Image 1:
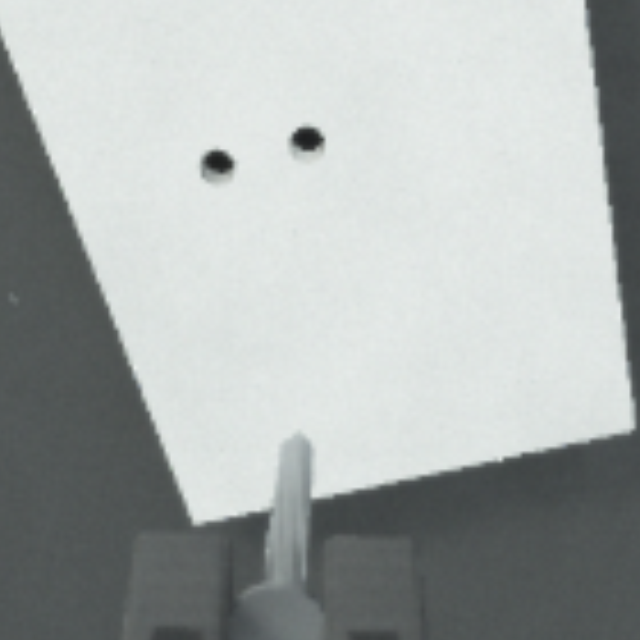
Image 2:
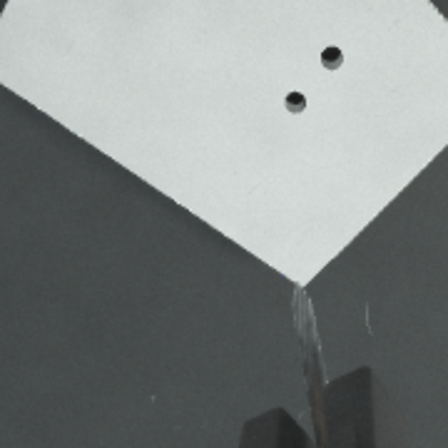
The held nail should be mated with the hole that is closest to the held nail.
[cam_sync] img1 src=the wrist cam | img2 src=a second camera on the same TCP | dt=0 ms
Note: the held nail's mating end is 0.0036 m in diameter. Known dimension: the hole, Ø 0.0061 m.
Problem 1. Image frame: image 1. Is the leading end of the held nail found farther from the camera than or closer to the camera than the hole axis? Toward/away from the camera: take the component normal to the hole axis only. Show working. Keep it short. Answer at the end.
Image 1: tip at (299, 432), hole at (307, 145)
Image 2: tip at (297, 282), hole at (295, 102)
Let g be the gap along the axis, d the offset away from image 1's camera, and s the offset to the right in image 1
s ≈ 0.2 mm
In image 1 it looks 29.4 mm out along the axis: 0.3 g + 0.95 d = 29.4
In image 2 it looks 30.3 mm out along the axis: 0.37 g - 0.8 d + 0.47 s = 30.3
Solving: g = 88.3 mm, d = 3.1 mm
=> Farther
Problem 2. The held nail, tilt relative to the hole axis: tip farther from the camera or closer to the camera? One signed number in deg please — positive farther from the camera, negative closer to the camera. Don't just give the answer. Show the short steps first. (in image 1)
If it were straight, the held nail would be seen about 30° from end-on
It's seen about 22° from end-on
Its tail end leans 30 - 22 = 8° closer to the camera, so its tip points farther from the camera
=> 8
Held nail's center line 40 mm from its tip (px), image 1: (278, 624)
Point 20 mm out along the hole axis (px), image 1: (305, 187)
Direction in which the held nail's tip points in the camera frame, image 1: [0.01, -0.49, 0.87]
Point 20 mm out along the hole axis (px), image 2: (297, 134)
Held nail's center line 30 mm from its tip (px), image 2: (321, 408)
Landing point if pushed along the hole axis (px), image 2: (288, 93)
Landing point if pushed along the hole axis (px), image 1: (307, 163)
